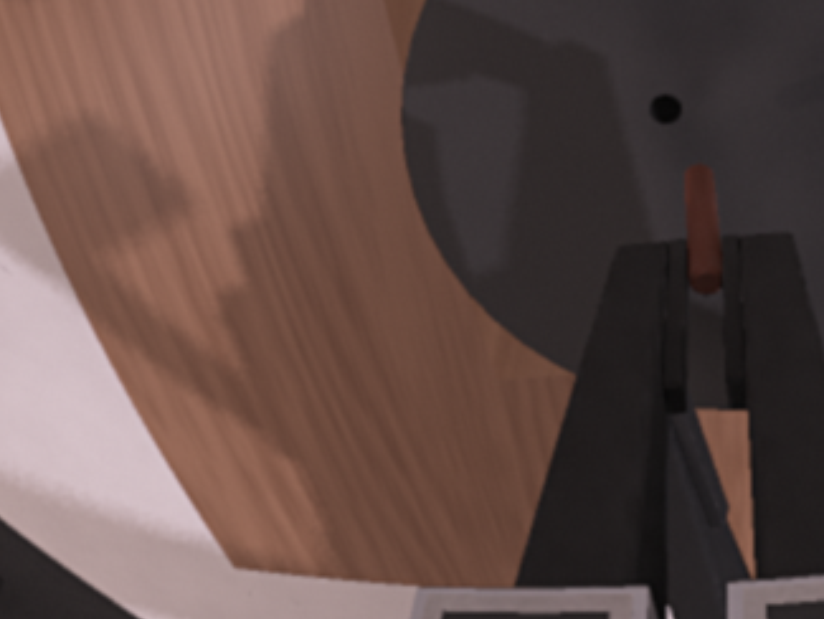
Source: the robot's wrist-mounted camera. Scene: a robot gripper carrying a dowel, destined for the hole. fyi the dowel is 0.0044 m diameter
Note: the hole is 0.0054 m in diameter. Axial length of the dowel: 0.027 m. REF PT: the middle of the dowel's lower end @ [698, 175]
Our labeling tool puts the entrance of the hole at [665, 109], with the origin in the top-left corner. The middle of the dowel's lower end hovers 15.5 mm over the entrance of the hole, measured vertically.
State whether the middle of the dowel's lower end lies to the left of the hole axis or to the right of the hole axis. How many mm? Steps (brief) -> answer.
Tip at [698, 175], hole at [665, 109]
Gap along the axis ≈ 15.5 mm
Pushed straight in, it lands at [699, 127]
Its miss has a component of 34.2 px right
Scale that way ≈ 6.21 px/mm
Offset = 34.2 / 6.21 = 5.5 mm
So: Right, 5.5 mm
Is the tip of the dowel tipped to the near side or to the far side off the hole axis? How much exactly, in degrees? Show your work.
If it were straight, the dowel would be seen about 30° from end-on
It's seen about 29° from end-on
Its back end leans 30 - 29 = 1° to the near side, so its tip points to the far side
So: Far side, 1 deg
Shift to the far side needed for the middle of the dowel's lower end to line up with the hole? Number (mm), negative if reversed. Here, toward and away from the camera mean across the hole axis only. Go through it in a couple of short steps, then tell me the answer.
Tip at [698, 175], hole at [665, 109]
Gap along the axis ≈ 15.5 mm
Pushed straight in, it lands at [699, 127]
Its miss has a component of 16.3 px to the far side
Scale that way ≈ 5.54 px/mm
Offset = 16.3 / 5.54 = 2.9 mm
So: -2.9
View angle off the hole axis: 26 deg
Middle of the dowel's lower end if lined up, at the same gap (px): [661, 156]
